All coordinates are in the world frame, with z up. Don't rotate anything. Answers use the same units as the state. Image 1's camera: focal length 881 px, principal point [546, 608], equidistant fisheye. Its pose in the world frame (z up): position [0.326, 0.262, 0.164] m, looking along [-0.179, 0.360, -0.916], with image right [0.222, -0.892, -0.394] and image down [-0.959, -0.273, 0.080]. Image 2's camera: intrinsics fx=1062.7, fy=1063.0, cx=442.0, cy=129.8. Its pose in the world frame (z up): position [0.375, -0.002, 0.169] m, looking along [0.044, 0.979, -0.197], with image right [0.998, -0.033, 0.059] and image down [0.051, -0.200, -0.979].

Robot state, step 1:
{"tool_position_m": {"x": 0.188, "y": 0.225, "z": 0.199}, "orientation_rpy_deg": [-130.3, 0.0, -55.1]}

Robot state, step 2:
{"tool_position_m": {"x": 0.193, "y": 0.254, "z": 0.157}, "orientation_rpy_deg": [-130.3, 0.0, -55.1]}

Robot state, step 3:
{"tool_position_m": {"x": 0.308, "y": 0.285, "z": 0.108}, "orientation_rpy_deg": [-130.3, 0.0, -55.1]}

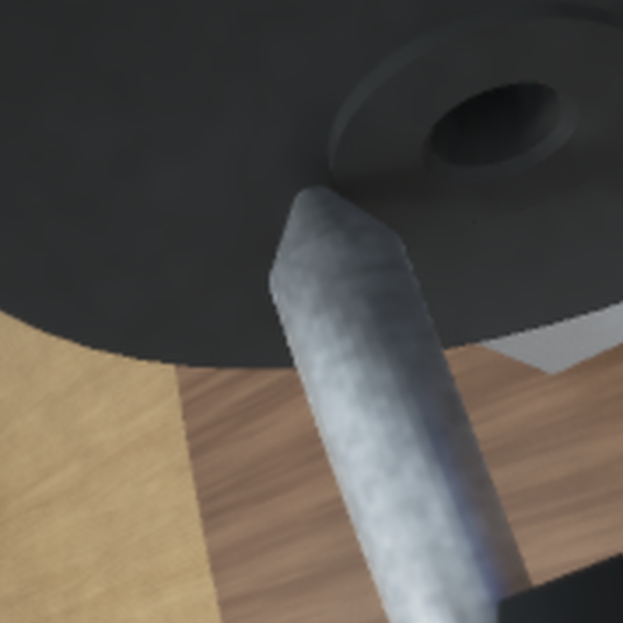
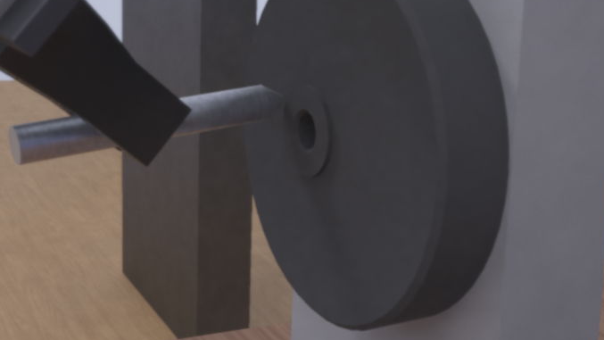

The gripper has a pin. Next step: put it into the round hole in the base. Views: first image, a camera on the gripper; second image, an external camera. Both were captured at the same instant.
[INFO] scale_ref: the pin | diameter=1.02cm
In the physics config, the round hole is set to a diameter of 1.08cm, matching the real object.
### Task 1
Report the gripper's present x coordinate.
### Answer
0.308 m

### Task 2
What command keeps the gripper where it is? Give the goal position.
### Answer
{"x": 0.308, "y": 0.285, "z": 0.108}

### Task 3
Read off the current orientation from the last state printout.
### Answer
[-130.3, 0.0, -55.1]
